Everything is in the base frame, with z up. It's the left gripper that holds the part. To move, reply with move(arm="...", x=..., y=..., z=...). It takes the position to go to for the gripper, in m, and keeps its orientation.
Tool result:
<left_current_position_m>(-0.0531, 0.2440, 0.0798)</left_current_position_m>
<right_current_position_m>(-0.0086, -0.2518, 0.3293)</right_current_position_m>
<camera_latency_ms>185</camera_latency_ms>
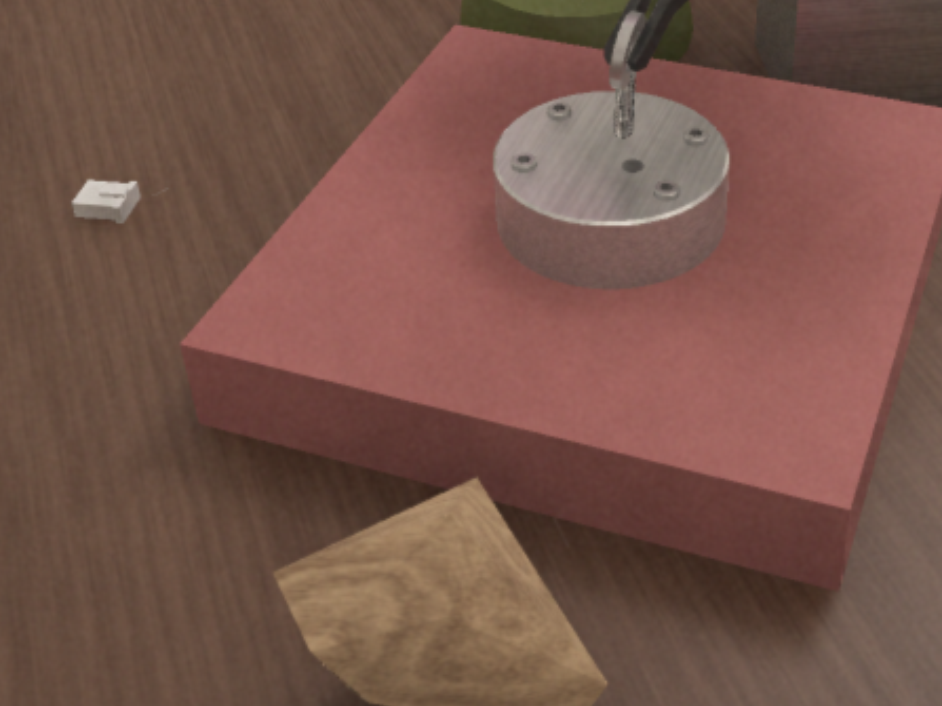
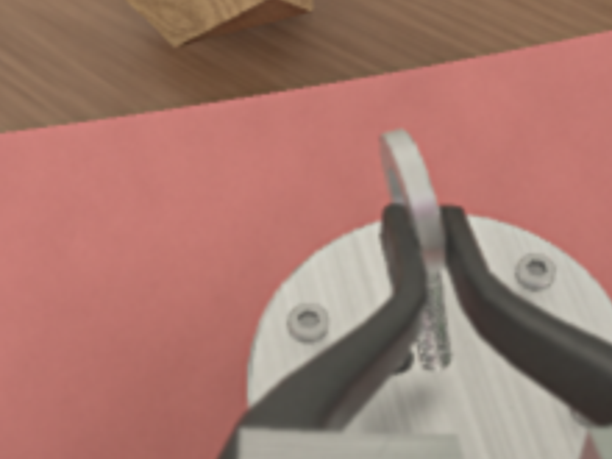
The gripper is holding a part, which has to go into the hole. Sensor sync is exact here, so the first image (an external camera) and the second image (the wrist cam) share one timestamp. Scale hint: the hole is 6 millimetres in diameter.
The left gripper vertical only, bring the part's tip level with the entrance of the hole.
move(arm="left", x=-0.0531, y=0.2440, z=0.0733)

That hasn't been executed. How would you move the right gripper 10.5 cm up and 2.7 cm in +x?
move(arm="right", x=0.0184, y=-0.2518, z=0.4343)
